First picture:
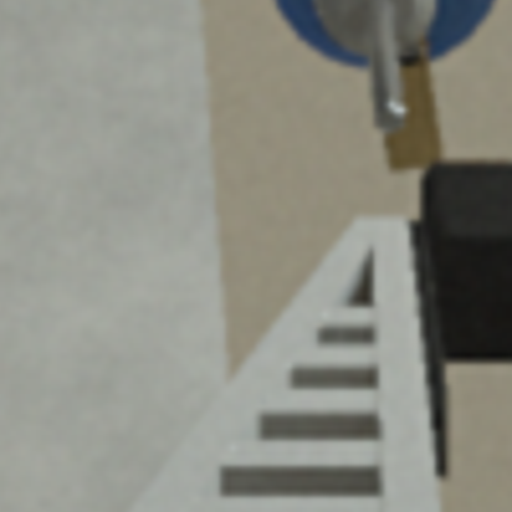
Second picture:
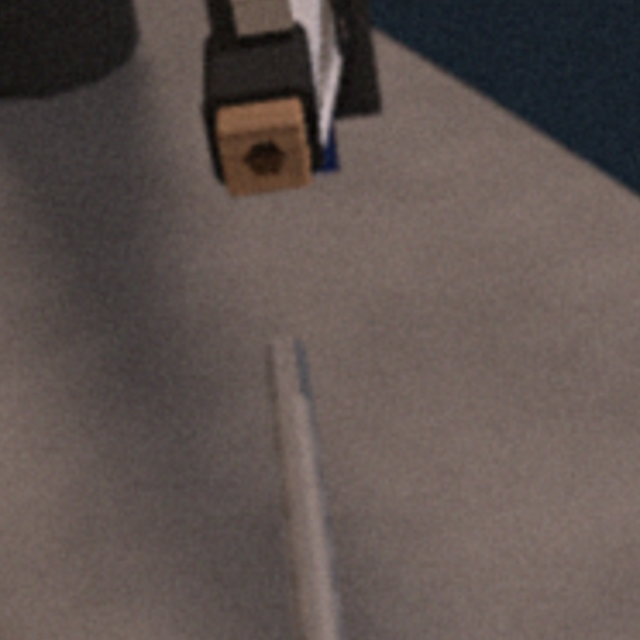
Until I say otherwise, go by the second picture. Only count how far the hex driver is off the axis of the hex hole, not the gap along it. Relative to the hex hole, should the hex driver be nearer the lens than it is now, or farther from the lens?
Nearer
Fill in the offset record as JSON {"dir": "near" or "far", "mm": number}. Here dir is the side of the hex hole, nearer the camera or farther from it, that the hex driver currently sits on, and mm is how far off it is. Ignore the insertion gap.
{"dir": "far", "mm": 7.4}
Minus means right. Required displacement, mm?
1.0 mm
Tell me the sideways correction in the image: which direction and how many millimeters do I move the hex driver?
Left, 1.0 mm
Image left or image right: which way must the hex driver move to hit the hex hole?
Image left
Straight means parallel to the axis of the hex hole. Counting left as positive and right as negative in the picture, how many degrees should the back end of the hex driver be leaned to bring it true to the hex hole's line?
2°
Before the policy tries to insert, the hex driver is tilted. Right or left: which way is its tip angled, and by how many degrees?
Left, 2 degrees
